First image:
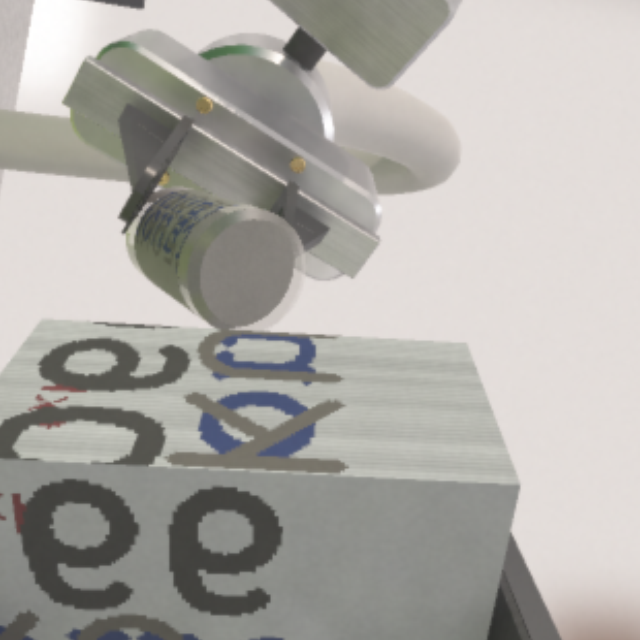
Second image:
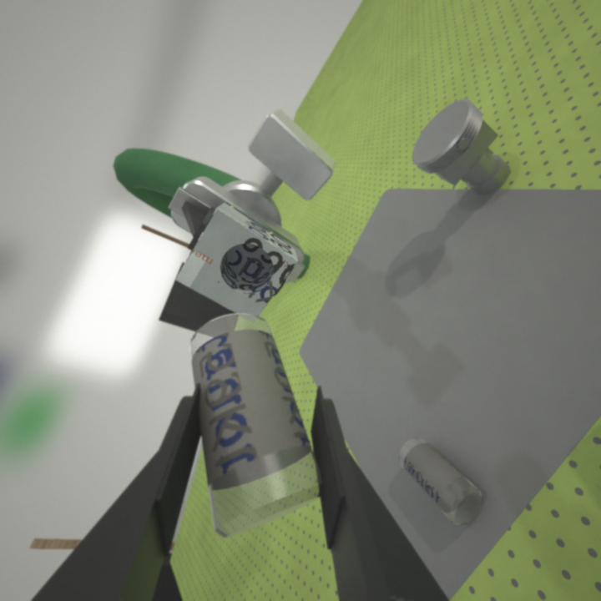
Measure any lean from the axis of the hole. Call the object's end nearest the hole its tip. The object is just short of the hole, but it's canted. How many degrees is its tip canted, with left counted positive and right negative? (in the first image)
-26°
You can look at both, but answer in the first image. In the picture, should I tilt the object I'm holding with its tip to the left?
Yes
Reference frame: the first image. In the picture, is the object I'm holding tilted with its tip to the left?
No
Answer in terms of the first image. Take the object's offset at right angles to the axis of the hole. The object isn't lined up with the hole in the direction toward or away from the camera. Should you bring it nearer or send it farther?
Nearer
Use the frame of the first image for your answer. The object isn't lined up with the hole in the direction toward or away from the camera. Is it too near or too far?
Too far
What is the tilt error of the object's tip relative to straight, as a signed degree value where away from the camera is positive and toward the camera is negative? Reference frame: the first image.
-18°
